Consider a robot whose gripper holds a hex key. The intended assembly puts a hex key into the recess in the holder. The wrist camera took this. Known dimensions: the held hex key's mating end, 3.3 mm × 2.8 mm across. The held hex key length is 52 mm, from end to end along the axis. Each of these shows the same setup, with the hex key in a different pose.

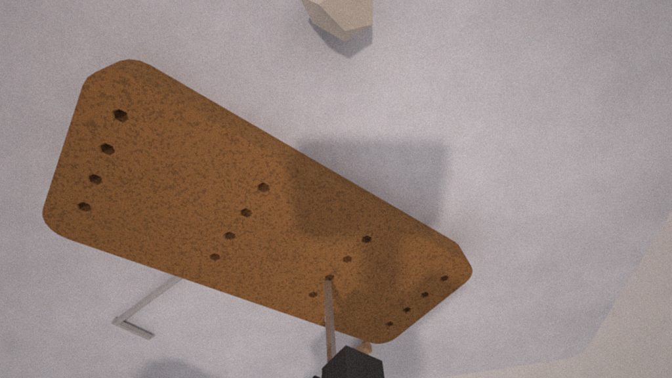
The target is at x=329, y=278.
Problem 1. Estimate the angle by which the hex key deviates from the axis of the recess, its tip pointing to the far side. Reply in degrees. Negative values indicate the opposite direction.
11.6

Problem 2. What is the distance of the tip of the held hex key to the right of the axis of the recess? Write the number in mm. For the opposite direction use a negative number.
-1.1

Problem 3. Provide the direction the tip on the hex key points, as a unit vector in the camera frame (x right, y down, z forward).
[-0.06, -0.37, 0.93]

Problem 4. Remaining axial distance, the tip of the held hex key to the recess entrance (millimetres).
2.0 mm

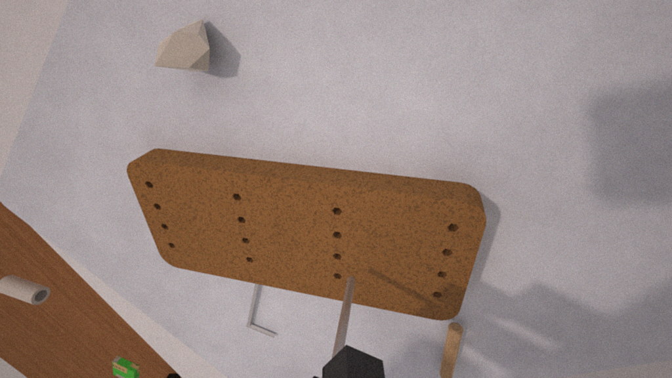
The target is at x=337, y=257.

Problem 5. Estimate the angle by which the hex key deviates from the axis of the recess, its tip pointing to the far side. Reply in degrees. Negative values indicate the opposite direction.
8.2

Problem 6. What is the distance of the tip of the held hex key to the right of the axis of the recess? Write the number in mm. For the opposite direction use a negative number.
8.2

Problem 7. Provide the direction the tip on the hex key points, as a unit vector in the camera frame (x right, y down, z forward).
[0.17, -0.41, 0.90]

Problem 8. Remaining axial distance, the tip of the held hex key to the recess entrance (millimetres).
10.7 mm
